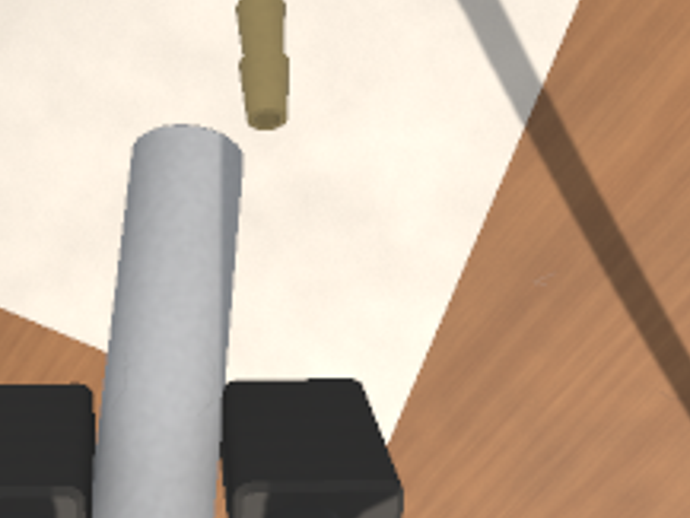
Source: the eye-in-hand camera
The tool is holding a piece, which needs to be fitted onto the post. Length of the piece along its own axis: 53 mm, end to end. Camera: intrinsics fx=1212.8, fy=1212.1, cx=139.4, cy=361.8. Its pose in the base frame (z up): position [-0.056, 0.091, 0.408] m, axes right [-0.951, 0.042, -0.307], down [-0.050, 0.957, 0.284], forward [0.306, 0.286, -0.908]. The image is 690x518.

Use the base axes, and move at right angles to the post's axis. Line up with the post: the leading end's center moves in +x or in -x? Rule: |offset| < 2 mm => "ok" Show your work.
Move right ≈ 6.4 mm, along [-0.97, -0.03, -0.24]
Move away from the camera ≈ 2.2 mm, along [0.18, 0.61, -0.77]
x: 6.4 × -0.97 + 2.2 × 0.18 = -5.8 mm
=> -x

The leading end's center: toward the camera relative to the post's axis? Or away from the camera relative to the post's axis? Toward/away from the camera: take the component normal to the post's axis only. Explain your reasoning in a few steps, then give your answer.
Leading end at (188, 152), post at (267, 119)
Gap along the axis ≈ 3.9 mm
Pushed straight on, it lands at (186, 109)
Its miss has a component of 15.3 px toward the camera
Scale that way ≈ 6.87 px/mm
Offset = 15.3 / 6.87 = 2.2 mm
=> toward

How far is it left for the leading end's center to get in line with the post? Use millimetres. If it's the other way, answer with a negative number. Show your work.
Leading end at (188, 152), post at (267, 119)
Gap along the axis ≈ 3.9 mm
Pushed straight on, it lands at (186, 109)
Its miss has a component of 80.1 px left
Scale that way ≈ 12.61 px/mm
Offset = 80.1 / 12.61 = 6.4 mm
=> -6.4

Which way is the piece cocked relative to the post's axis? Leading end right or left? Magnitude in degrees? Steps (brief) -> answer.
Leading end at (188, 152)
20 mm back along its center line: (163, 394)
If it were straight, that would be at (195, 395)
The difference has a component of 32.7 px left
At about 13.89 px/mm, that's 32.7 / 13.89 = 2.4 mm
Its rear end leans asin(2.4 / 20) = 7° that way, so its leading end points right
=> 7° right

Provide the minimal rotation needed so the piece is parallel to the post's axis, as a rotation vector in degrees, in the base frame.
[-2, -4, 5]

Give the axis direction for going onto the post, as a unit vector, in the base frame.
[0.17, -0.79, -0.59]

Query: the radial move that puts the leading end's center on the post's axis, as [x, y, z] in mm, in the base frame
[-5.8, 1.2, -3.3]
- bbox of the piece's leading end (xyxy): [132, 122, 243, 180]
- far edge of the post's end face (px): (267, 130)
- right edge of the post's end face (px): (287, 118)
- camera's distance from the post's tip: 10.0 cm
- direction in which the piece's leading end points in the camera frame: [0.10, -0.93, 0.35]
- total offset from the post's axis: 6.7 mm
